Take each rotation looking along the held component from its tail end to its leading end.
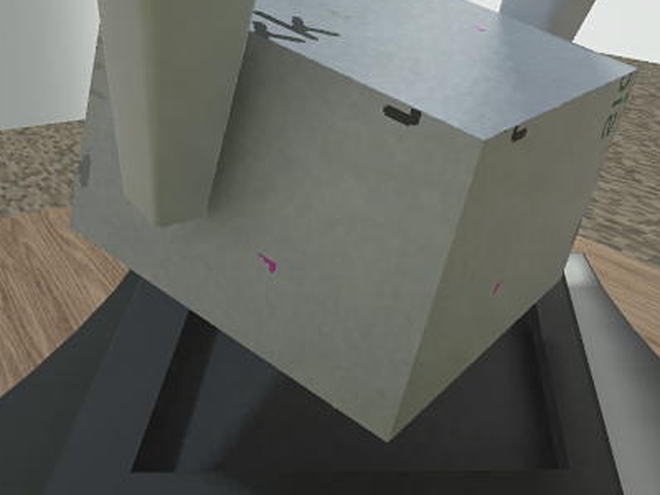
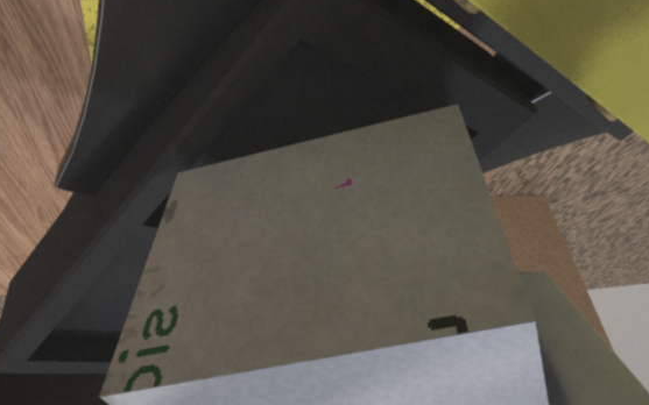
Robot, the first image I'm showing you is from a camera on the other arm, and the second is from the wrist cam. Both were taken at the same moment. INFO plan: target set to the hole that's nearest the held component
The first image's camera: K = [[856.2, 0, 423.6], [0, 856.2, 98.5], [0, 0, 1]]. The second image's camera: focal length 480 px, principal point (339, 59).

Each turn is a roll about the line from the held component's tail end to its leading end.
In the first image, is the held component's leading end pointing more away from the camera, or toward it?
away
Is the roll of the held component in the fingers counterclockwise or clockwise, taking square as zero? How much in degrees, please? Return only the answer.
counterclockwise, 12 degrees
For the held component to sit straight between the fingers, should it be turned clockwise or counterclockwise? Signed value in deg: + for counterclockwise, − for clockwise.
-12
